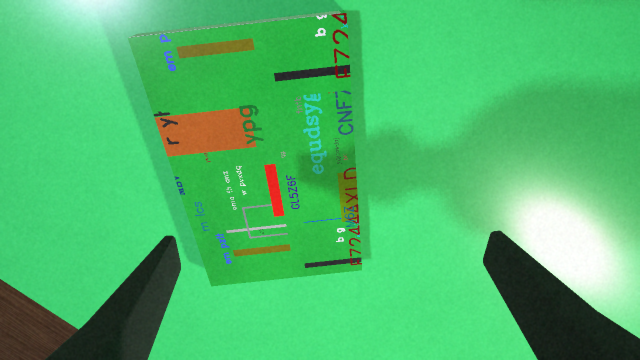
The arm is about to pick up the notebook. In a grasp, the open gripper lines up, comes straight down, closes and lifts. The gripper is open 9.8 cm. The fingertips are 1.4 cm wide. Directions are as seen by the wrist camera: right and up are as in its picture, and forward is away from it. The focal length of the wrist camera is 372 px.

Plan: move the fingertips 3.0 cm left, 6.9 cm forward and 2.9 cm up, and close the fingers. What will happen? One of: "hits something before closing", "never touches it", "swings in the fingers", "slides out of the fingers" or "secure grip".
secure grip
